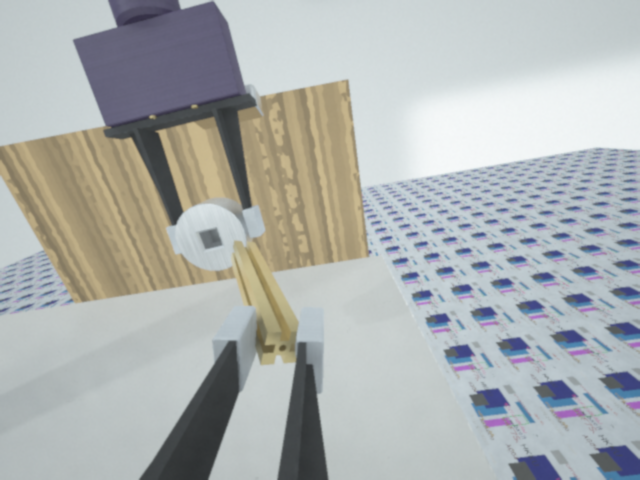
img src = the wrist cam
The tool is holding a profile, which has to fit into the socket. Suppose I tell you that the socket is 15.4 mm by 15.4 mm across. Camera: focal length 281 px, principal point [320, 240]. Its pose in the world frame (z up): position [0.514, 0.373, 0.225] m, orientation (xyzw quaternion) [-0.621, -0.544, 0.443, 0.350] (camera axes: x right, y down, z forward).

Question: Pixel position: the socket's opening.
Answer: [210, 239]

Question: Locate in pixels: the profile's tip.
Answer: [242, 250]

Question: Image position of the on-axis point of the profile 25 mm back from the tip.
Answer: [248, 264]

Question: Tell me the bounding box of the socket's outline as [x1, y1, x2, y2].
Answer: [197, 229, 222, 250]

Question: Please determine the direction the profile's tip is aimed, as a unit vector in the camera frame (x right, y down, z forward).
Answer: [-0.38, -0.32, 0.87]

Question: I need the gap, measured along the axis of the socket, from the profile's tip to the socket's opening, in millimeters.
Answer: 28.4

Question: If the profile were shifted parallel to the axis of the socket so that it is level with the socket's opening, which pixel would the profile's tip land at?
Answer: [251, 238]

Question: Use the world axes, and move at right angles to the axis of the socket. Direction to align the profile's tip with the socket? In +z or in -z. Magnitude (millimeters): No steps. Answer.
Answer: 5.0 mm +z

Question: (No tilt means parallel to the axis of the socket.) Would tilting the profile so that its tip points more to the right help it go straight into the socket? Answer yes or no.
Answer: yes

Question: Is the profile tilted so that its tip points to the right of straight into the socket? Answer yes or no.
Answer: no

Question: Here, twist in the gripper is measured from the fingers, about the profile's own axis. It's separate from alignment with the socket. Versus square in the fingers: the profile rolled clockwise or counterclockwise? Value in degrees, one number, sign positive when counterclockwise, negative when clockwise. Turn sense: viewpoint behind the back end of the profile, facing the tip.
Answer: -14

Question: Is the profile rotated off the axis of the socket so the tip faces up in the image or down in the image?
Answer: Up

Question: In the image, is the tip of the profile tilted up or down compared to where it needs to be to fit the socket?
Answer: up

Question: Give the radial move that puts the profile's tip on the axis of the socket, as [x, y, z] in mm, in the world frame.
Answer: [-0.3, -34.1, 5.0]

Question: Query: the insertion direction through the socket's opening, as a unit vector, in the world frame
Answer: [-1.00, 0.00, -0.06]

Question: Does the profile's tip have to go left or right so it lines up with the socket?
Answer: Left

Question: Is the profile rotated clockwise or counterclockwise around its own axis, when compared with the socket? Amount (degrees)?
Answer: 28° clockwise

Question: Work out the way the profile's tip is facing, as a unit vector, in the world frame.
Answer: [-0.93, -0.36, 0.04]

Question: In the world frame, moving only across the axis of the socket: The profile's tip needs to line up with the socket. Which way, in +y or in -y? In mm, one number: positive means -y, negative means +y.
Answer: +34.1
